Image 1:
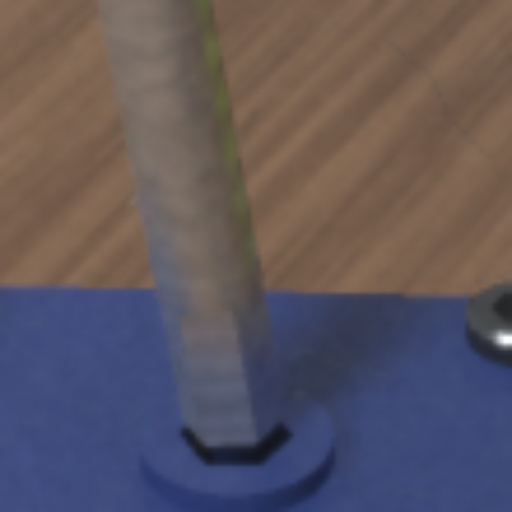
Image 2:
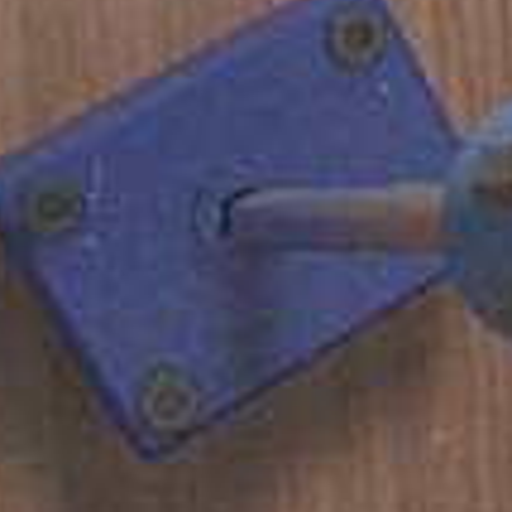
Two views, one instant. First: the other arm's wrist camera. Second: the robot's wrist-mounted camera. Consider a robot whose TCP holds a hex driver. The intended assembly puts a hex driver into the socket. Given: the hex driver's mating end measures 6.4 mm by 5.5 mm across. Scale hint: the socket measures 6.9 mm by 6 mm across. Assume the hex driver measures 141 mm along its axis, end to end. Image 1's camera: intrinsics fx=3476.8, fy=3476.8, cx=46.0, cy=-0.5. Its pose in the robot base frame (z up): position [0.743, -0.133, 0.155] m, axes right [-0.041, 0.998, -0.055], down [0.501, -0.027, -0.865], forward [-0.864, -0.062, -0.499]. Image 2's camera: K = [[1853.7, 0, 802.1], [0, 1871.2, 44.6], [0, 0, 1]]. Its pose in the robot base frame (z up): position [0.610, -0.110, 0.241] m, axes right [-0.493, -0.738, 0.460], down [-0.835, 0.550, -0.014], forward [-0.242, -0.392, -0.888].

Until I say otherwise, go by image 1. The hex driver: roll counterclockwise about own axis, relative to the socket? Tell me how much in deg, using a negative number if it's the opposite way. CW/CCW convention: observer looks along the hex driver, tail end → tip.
-1
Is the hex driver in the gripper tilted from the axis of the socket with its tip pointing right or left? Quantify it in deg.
7° right
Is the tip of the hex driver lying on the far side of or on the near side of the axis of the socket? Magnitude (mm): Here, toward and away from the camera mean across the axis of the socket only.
0.6 mm to the far side
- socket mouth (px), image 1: (235, 434)
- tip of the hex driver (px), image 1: (236, 422)
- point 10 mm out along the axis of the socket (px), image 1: (231, 297)
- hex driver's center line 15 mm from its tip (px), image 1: (196, 215)
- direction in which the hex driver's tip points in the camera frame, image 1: [0.18, 0.86, 0.48]
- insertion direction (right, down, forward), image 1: [0.05, 0.86, 0.50]
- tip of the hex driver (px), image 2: (252, 221)
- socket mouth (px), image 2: (249, 216)
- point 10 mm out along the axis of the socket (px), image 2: (267, 223)
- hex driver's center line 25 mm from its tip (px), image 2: (329, 221)
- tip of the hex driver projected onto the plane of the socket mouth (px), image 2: (251, 221)
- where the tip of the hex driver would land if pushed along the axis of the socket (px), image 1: (236, 428)
